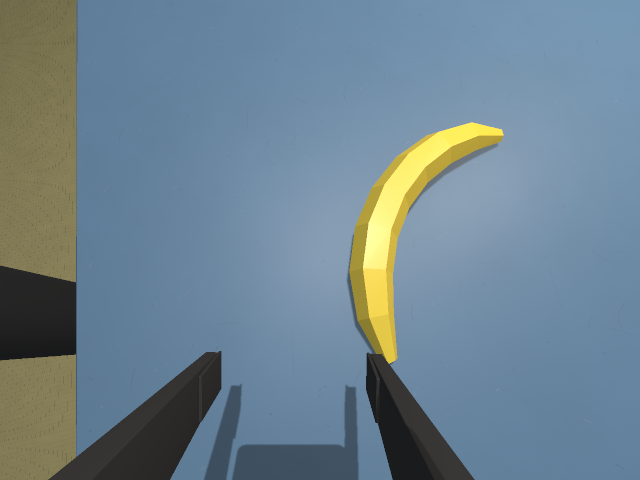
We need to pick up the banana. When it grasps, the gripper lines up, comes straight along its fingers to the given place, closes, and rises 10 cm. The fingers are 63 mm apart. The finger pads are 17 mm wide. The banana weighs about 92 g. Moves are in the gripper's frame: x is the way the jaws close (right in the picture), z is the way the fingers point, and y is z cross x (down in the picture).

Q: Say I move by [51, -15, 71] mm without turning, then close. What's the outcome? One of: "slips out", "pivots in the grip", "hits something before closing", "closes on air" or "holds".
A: holds
